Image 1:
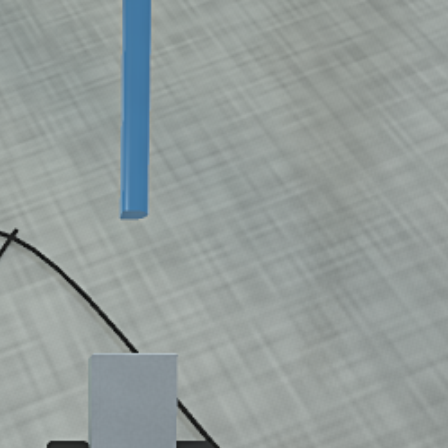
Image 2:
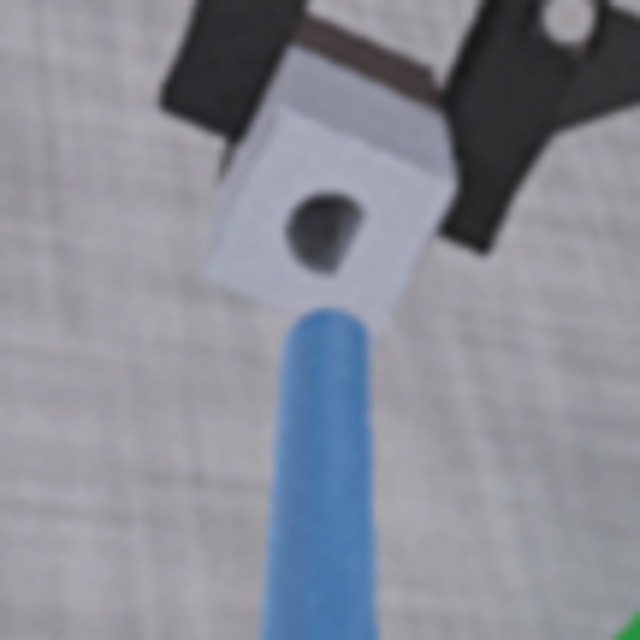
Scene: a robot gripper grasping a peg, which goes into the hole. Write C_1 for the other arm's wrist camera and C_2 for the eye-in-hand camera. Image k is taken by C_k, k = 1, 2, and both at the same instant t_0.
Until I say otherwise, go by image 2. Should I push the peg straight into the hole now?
Yes. It's lined up and straight, so slide it straight in.
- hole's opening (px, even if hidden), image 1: (129, 354)
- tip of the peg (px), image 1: (130, 215)
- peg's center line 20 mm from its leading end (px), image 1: (132, 114)
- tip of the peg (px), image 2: (328, 353)
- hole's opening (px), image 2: (328, 233)
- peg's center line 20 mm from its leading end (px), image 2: (326, 463)
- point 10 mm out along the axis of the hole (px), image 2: (328, 271)
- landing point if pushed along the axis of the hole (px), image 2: (329, 233)
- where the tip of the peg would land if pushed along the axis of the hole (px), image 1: (129, 354)
